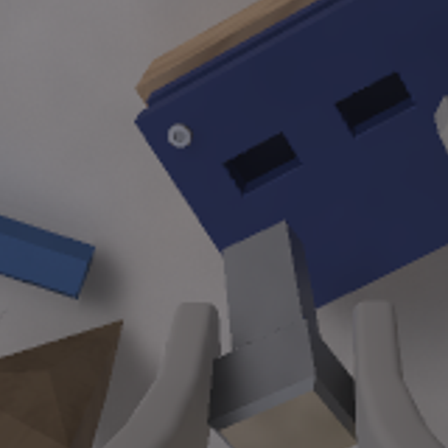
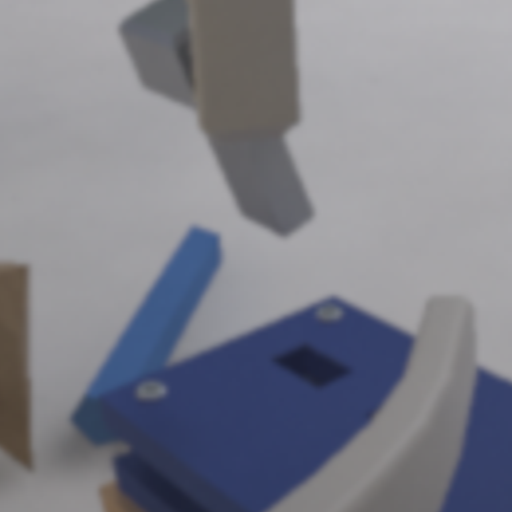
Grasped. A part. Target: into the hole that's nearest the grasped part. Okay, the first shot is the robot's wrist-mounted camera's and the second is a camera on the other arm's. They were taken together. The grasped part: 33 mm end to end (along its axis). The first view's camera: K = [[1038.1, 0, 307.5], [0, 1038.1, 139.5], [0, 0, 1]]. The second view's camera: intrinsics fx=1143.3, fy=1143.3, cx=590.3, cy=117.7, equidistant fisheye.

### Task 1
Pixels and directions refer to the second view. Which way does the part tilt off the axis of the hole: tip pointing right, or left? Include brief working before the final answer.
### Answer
Tip at (279, 218)
10 mm back along its center line: (253, 158)
If it were straight, that would be at (274, 147)
The difference has a component of 21.7 px left
At about 7.63 px/mm, that's 21.7 / 7.63 = 2.8 mm
Its rear end leans asin(2.8 / 10) = 16° that way, so its tip points right
Answer: right
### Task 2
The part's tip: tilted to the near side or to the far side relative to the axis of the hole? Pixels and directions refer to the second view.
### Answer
far side
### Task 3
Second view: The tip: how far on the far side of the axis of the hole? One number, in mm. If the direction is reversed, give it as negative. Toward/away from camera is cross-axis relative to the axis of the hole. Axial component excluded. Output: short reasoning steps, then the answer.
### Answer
The second view: tip at (279, 218), hole at (311, 364)
The first view: tip at (262, 244), hole at (262, 164)
Let g be the gap along the axis, d the offset away from the second view's camera, and s the offset to the right in the second view
s ≈ -2.8 mm
In the second view it looks 19.6 mm out along the axis: 0.86 g + 0.51 d = 19.6
In the first view it looks 2.2 mm across the axis (right is positive): -1.0 d - 0.07 s = 2.2
Solving: g = 24.0 mm, d = -2.0 mm
Answer: -2.0
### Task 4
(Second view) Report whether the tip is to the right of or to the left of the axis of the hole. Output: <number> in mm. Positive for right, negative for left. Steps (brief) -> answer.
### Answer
Tip at (279, 218), hole at (311, 364)
Gap along the axis ≈ 24.0 mm
Pushed straight in, it lands at (292, 373)
Its miss has a component of 19.4 px left
Scale that way ≈ 6.94 px/mm
Offset = 19.4 / 6.94 = 2.8 mm
Answer: -2.8
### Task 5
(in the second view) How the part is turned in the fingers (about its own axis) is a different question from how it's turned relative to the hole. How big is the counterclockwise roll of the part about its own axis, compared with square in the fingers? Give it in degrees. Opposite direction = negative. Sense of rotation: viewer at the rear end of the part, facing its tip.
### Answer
25
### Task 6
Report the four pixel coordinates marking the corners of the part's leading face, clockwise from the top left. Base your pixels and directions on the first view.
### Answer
(227, 248), (283, 221), (297, 240), (242, 266)
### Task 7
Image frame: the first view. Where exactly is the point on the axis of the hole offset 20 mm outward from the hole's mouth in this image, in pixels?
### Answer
(253, 213)
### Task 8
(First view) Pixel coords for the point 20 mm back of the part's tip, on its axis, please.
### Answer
(277, 350)
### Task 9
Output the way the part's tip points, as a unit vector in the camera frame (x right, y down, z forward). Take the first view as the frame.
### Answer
[-0.13, -0.60, 0.79]
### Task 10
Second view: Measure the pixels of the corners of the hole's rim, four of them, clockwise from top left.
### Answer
(270, 358), (303, 343), (353, 370), (319, 387)
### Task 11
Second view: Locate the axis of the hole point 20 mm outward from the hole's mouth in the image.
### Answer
(301, 238)
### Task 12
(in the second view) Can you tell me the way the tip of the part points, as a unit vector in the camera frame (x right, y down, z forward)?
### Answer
[0.19, 0.82, 0.55]
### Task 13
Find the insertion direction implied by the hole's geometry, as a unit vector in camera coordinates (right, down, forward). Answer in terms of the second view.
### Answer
[-0.03, 0.95, 0.32]
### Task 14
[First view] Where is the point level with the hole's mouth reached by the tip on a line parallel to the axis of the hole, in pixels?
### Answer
(272, 182)
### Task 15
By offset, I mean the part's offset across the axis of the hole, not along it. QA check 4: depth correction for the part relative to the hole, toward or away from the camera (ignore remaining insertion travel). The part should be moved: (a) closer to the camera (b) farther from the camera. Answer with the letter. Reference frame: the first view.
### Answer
a
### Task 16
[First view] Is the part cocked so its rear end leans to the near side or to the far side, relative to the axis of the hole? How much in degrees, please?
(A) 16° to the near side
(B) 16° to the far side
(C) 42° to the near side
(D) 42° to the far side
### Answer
B
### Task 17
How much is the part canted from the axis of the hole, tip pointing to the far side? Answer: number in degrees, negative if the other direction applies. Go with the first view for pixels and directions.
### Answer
-16
